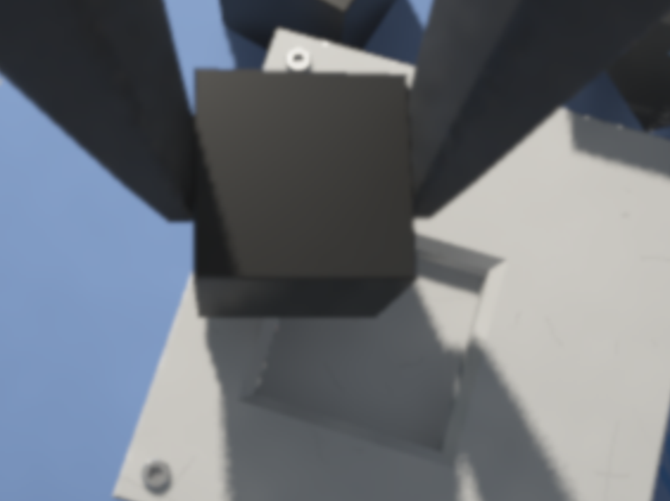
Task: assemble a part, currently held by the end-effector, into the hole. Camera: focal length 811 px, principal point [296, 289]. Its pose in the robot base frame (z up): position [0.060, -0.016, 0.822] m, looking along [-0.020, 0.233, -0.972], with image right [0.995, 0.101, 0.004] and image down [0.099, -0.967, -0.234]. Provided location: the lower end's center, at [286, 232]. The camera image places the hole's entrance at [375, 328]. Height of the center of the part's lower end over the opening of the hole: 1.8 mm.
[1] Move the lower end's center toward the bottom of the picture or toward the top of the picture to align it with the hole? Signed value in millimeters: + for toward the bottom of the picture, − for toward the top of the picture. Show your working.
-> Lower end at [286, 232], hole at [375, 328]
Gap along the axis ≈ 1.8 mm
Pushed straight in, it lands at [286, 236]
Its miss has a component of 92.5 px toward the top of the picture
Scale that way ≈ 5.91 px/mm
Offset = 92.5 / 5.91 = 15.7 mm
Answer: 15.7

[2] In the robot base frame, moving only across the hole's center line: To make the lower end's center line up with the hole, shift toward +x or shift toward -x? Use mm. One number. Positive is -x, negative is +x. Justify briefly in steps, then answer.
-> Move to the right ≈ 14.4 mm, along [0.99, 0.10, 0.00]
Move toward the bottom of the picture ≈ 15.6 mm, along [0.10, -0.99, 0.00]
x: 14.4 × 0.99 + 15.6 × 0.1 = 15.8 mm
Answer: -15.8

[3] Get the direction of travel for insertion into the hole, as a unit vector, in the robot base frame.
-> [0.00, 0.00, -1.00]

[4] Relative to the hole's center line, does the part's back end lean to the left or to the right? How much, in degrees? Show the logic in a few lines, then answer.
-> Lower end at [286, 232]
20 mm back along its center line: [297, 193]
If it were straight, that would be at [285, 189]
The difference has a component of 12.7 px to the right
At about 7.14 px/mm, that's 12.7 / 7.14 = 1.8 mm
Its back end leans asin(1.8 / 20) = 5° that way, so its lower end points to the left
Answer: Right, 5°

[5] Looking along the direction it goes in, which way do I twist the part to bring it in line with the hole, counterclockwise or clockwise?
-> Twist it 18° clockwise.

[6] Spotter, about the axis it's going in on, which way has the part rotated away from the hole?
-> Counterclockwise

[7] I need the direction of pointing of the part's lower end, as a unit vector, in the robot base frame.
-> [-0.09, 0.02, -1.00]

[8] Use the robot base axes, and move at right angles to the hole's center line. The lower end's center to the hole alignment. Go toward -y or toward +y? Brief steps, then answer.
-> Move to the right ≈ 14.4 mm, along [0.99, 0.10, 0.00]
Move toward the bottom of the picture ≈ 15.6 mm, along [0.10, -0.99, 0.00]
y: 14.4 × 0.1 + 15.6 × -0.99 = -14.0 mm
Answer: -y

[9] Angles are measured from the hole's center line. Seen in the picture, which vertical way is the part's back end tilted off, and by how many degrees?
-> Down, 2°
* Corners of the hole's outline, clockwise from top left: [311, 213], [492, 267], [443, 451], [253, 392]
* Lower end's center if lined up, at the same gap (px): [376, 326]
